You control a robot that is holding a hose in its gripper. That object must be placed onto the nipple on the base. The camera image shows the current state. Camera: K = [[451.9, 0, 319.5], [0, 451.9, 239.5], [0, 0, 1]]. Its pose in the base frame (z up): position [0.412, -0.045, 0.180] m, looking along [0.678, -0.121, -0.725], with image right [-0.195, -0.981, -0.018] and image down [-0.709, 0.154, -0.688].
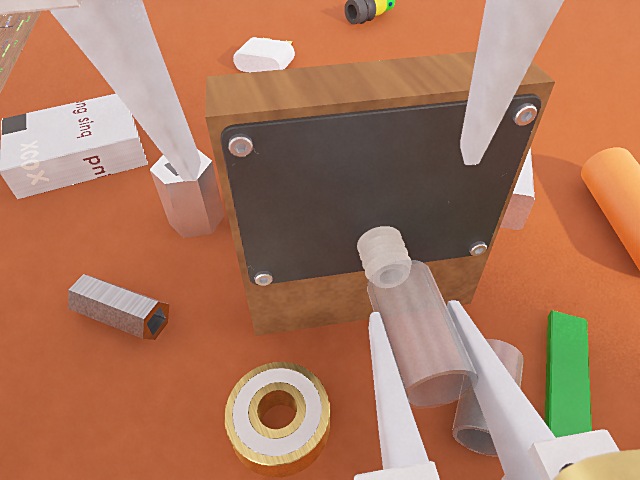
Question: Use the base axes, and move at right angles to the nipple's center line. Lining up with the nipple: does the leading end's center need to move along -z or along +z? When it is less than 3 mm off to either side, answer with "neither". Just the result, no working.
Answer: -z
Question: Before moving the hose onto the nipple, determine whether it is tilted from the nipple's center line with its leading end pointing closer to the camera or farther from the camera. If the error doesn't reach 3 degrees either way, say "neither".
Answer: neither
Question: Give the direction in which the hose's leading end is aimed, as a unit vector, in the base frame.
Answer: [1.00, -0.03, -0.01]
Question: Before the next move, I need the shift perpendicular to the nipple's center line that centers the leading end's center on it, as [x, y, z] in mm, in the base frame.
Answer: [0.0, -1.3, -10.0]
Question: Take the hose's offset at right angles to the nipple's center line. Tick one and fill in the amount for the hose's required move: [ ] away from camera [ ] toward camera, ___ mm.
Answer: Away from camera, 9.9 mm
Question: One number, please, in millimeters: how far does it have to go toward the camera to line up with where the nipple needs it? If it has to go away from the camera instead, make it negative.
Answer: -9.9 mm
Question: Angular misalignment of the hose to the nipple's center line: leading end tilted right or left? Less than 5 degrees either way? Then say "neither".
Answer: neither
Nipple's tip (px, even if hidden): (391, 276)
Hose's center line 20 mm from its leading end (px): (418, 333)
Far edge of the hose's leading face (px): (404, 298)
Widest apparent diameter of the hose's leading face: 66 px
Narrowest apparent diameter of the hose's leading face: 38 px
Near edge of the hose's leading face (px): (392, 262)
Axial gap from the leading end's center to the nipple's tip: 0.0100 m
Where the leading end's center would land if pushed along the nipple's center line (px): (390, 258)
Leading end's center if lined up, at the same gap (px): (399, 299)
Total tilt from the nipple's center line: 1 degree
